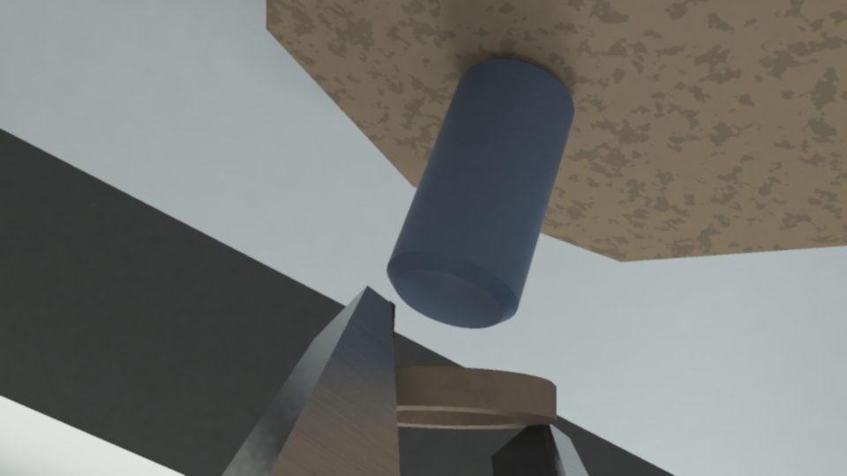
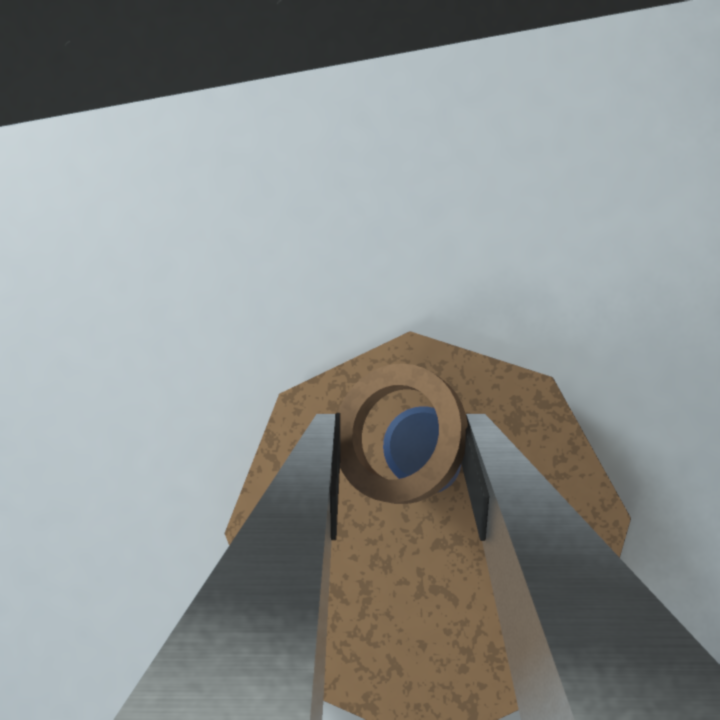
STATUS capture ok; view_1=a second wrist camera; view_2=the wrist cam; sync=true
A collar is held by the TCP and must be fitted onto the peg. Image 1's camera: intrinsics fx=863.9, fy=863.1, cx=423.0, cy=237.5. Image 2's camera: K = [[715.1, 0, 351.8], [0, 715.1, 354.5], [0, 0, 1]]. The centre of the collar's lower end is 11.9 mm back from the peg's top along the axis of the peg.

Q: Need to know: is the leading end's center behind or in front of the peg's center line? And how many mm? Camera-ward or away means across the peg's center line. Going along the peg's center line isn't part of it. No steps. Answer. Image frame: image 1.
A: Behind, 3.3 mm

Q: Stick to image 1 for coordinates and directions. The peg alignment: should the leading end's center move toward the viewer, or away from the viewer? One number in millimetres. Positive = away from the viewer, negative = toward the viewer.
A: -3.3

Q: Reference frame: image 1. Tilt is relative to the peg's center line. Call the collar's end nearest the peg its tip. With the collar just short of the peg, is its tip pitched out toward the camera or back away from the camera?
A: Out toward the camera
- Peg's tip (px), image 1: [447, 300]
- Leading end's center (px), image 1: [443, 383]
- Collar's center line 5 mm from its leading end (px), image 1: [442, 416]
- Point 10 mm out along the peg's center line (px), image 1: [428, 357]
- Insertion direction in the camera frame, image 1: [0.30, -0.82, 0.49]
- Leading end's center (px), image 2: [403, 434]
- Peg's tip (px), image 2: [423, 445]
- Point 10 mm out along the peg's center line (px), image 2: [421, 440]
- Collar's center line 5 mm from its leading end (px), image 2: [394, 431]
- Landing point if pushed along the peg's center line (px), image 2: [406, 440]
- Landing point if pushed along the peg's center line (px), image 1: [465, 315]
